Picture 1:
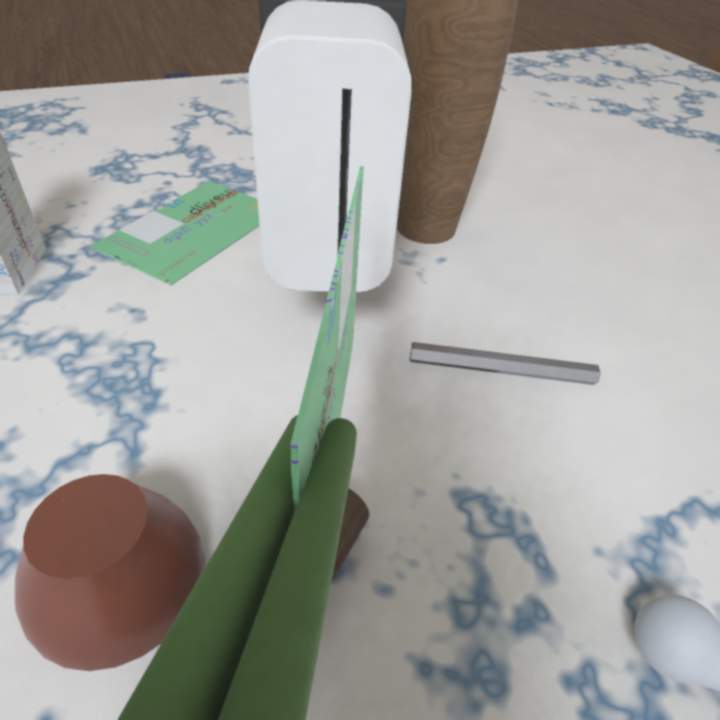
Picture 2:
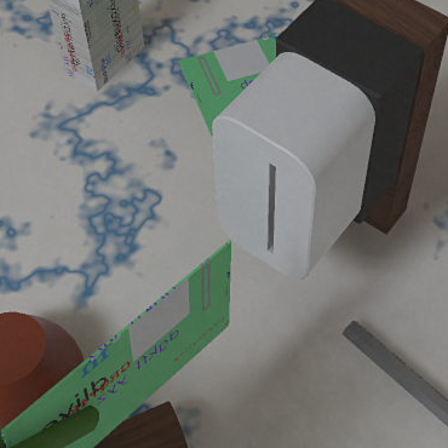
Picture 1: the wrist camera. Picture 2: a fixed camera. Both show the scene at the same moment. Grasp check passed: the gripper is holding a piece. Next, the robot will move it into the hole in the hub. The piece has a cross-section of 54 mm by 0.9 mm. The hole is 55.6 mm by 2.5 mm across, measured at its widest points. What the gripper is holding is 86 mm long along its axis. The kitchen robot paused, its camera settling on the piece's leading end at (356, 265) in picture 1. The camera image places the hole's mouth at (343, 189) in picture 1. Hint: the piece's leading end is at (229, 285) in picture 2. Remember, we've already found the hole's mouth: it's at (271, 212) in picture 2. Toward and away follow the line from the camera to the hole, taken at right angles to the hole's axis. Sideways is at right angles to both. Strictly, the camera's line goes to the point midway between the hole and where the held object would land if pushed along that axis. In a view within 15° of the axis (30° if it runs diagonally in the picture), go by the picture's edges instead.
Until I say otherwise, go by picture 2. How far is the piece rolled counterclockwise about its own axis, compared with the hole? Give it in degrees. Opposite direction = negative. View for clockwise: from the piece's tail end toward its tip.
0

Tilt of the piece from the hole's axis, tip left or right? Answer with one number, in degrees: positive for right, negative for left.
8

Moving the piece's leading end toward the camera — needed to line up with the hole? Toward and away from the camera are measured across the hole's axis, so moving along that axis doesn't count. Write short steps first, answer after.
Picture 2: tip at (229, 285), hole at (271, 212)
Picture 1: tip at (356, 265), hole at (343, 189)
Let g be the gap along the axis, d the offset away from picture 2's camera, and s the offset to the right in picture 2
s ≈ 5.8 mm
In picture 2 it looks 27.5 mm out along the axis: 0.9 g + 0.45 d = 27.5
In picture 1 it looks 19.3 mm out along the axis: 0.46 g + 0.82 d + 0.33 s = 19.3
Solving: g = 27.7 mm, d = 5.6 mm
=> Yes

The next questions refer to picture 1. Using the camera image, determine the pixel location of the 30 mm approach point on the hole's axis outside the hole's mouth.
(343, 246)

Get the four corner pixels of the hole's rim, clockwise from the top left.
(342, 88), (352, 89), (344, 268), (336, 268)

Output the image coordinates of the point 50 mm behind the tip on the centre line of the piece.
(330, 397)

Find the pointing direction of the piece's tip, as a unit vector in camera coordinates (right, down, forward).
[0.10, -0.65, 0.76]

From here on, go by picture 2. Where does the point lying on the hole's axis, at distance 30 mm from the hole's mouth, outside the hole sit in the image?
(217, 273)

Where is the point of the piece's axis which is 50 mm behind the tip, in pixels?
(114, 385)

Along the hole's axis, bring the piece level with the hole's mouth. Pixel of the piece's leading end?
(279, 228)

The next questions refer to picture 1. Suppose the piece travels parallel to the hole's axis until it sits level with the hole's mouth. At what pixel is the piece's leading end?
(354, 211)

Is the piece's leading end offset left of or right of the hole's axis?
Right

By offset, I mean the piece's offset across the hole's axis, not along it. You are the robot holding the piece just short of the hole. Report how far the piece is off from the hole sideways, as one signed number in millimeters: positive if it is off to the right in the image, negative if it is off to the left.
+3.2 mm
